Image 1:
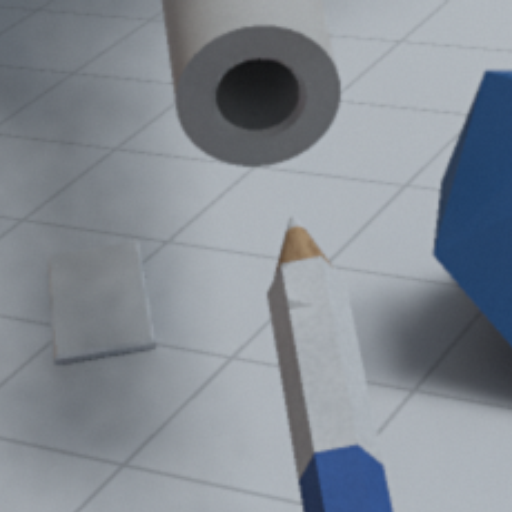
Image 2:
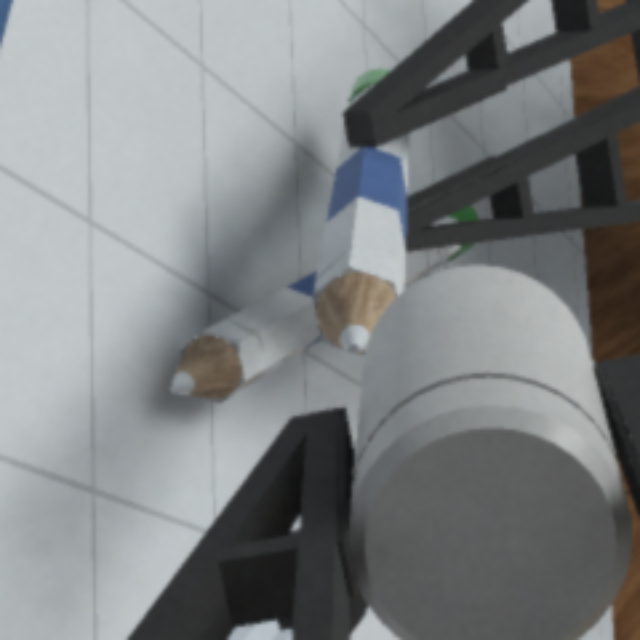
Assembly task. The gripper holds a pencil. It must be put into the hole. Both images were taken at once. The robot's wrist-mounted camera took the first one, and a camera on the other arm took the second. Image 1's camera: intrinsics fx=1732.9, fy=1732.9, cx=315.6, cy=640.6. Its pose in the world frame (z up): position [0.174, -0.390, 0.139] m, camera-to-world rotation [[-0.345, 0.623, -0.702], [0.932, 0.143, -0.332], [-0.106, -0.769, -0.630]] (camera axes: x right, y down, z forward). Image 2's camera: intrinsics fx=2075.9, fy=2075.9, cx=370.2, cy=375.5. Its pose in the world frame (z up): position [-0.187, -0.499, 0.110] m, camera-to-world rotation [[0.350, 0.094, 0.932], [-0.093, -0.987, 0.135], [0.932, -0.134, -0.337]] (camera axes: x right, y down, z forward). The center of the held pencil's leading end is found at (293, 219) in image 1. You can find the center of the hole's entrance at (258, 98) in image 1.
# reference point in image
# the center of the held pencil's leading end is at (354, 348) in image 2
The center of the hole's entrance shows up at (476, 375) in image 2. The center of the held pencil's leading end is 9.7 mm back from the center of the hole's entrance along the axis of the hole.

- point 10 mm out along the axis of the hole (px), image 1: (268, 150)
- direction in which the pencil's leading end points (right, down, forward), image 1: [-0.13, -0.80, 0.59]
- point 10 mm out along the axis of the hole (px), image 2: (474, 342)
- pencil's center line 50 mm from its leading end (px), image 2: (367, 220)
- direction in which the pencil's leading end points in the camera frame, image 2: [-0.02, 0.31, -0.95]
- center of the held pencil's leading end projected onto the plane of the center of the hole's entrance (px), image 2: (350, 381)
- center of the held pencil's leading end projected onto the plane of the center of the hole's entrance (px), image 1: (283, 168)
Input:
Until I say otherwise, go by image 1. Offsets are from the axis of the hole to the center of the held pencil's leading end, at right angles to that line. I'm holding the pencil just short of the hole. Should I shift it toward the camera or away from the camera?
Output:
I should shift it toward the camera.
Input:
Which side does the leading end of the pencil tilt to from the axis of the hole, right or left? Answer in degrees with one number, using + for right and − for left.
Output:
0
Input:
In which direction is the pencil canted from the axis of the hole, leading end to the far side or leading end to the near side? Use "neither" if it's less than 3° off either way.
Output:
neither
